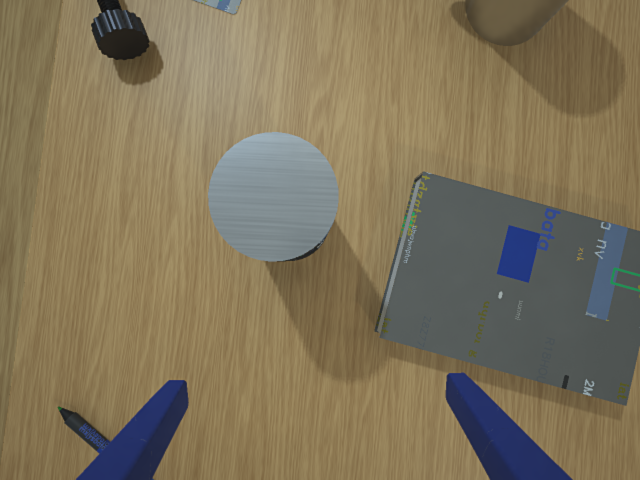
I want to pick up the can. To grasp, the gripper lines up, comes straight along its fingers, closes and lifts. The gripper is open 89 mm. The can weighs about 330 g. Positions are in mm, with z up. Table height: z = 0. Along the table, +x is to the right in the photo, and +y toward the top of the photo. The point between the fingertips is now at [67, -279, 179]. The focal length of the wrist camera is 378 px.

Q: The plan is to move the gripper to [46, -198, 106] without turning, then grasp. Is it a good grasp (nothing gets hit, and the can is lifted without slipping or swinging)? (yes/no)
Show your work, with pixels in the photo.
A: Open fingertips: [197, 195] and [360, 192]
Their height above the table: 106 mm
Way in: clear.
The fingers overlap it by 18 mm from their tips.
Width at the pads: 65 mm
Once gripped, the pads press on it head-on.
Weight: about 330 g
Center of mass: [283, 211]
The pads can hold that.
Answer: yes

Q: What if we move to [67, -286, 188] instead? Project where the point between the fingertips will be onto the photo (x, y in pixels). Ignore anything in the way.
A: [317, 423]

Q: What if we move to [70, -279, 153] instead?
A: [326, 367]

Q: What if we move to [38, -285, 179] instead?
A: [235, 407]

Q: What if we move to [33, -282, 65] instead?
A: [264, 333]

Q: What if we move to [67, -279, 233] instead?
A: [321, 479]

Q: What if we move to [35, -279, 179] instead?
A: [224, 389]

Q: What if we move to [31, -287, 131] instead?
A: [242, 372]

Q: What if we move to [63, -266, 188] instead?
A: [308, 356]
